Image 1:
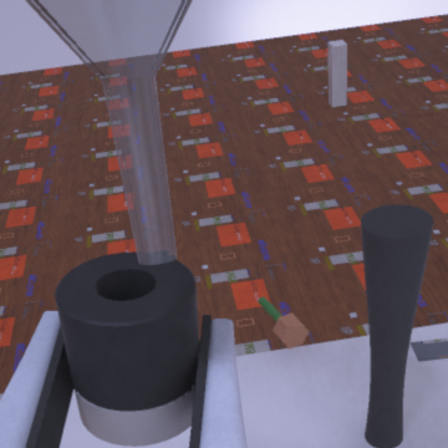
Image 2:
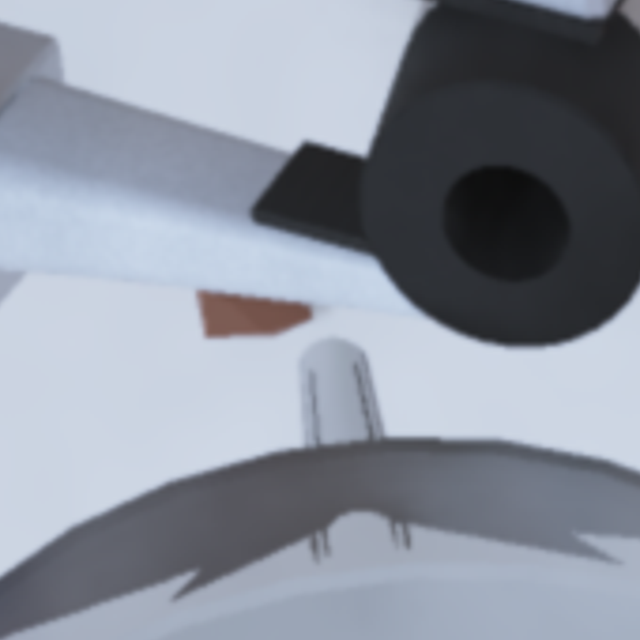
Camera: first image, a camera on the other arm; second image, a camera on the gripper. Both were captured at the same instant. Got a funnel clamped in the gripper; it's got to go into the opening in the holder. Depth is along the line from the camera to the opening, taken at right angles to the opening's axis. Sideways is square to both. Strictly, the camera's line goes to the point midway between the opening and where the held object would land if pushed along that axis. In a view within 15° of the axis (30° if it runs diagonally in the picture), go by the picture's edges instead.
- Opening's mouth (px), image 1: [125, 284]
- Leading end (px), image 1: [157, 259]
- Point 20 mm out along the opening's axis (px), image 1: [108, 159]
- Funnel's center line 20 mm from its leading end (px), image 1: [132, 100]
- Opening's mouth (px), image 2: [506, 224]
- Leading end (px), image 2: [334, 369]
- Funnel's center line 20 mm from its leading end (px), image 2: [357, 522]
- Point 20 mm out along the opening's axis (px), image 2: [464, 384]
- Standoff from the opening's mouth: 10.4 mm
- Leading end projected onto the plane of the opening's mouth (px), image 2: [360, 289]
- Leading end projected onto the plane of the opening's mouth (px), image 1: [164, 324]
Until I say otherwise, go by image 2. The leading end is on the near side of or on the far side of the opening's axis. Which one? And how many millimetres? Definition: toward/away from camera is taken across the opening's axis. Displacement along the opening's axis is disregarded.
9.8 mm to the far side
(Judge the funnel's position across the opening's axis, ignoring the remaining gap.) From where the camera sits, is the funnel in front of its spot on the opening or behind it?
behind
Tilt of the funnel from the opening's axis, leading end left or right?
Left
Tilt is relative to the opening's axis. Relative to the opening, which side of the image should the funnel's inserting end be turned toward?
Right
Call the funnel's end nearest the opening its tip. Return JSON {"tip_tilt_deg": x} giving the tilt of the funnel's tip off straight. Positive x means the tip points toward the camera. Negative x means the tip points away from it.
{"tip_tilt_deg": -10}
